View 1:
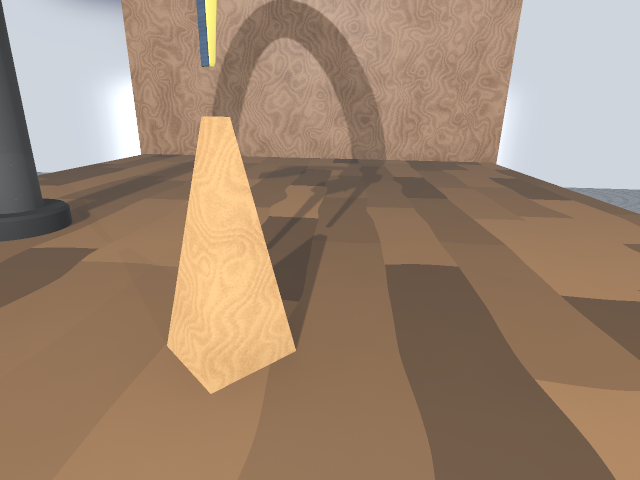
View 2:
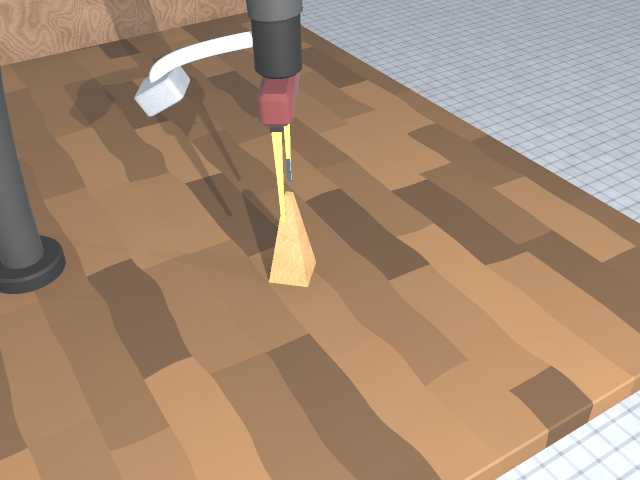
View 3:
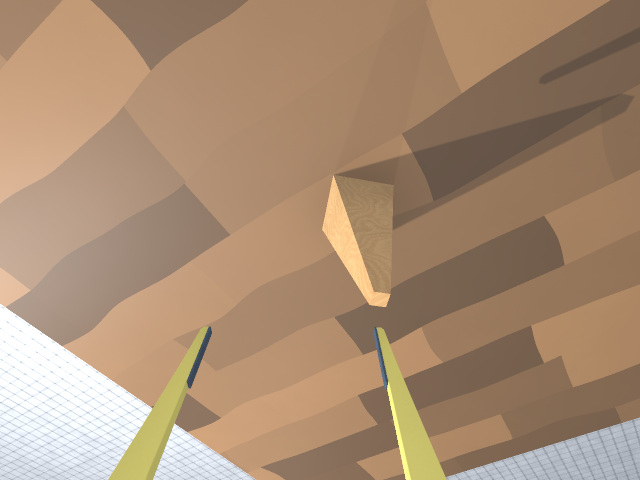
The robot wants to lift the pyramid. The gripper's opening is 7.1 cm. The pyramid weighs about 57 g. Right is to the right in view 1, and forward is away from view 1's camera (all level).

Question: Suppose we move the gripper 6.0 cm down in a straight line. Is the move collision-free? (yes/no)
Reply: no
